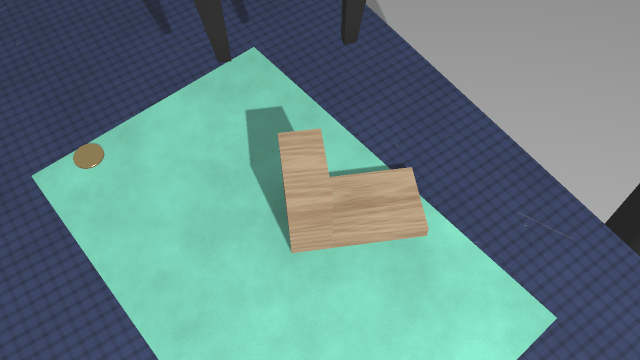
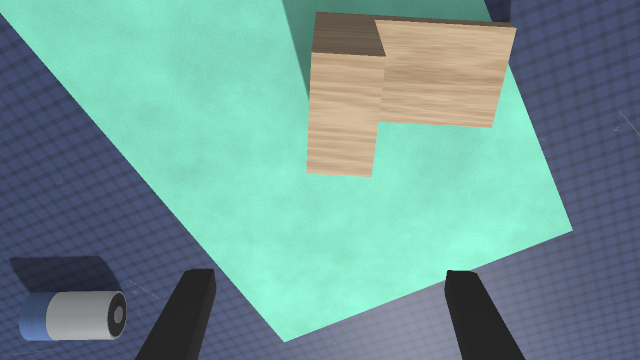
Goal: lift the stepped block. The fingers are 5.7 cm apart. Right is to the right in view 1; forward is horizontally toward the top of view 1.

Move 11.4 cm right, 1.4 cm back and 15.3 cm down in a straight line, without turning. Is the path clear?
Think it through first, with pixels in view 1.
Path of the gripper's tip: (287, 48) to (456, 220)
Height above the table: 17.4 cm to 2.1 cm
Nothing is in the way.
Answer: Yes.
